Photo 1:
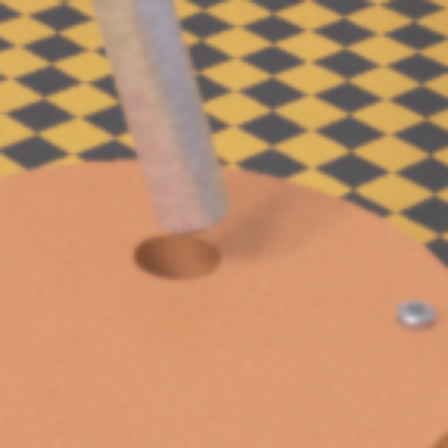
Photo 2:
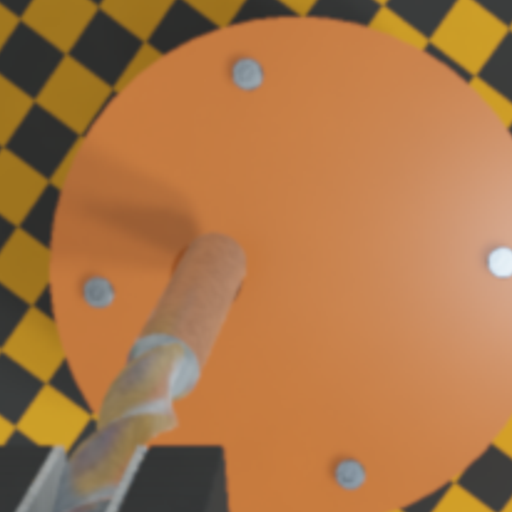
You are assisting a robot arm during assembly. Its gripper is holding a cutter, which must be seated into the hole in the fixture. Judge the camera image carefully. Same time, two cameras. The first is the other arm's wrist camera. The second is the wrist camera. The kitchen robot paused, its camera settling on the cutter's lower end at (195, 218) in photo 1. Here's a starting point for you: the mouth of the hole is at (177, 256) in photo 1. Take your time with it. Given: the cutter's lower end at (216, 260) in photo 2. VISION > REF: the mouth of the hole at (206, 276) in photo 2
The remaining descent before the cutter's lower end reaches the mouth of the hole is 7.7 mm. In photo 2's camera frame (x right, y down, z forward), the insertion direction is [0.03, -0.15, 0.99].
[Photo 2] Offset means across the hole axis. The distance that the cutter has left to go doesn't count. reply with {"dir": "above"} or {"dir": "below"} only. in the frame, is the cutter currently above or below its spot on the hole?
{"dir": "above"}
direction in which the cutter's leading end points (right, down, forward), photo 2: [0.00, -0.43, 0.90]
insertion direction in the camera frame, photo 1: [-0.03, 0.82, 0.57]
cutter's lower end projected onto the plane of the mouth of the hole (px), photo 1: (192, 272)
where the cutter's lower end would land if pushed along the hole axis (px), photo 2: (226, 260)
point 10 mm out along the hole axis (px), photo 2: (193, 277)
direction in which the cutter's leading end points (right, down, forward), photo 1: [0.27, 0.81, 0.52]
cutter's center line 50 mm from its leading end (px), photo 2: (156, 380)
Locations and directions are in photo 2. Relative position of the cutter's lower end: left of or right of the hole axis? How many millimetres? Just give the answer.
right, 3.2 mm
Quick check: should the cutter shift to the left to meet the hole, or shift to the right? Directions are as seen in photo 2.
It should shift to the left.
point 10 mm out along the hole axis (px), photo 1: (180, 187)
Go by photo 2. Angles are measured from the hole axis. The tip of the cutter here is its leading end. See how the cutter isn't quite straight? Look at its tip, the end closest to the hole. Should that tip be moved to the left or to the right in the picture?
Right
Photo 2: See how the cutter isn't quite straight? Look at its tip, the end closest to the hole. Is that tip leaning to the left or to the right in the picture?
Left
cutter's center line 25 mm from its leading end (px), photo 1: (143, 37)
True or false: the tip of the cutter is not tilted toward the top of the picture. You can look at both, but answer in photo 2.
False
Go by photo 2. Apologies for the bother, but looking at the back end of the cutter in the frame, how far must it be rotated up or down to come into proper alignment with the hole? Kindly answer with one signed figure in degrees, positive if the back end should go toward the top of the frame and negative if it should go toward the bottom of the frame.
+17°
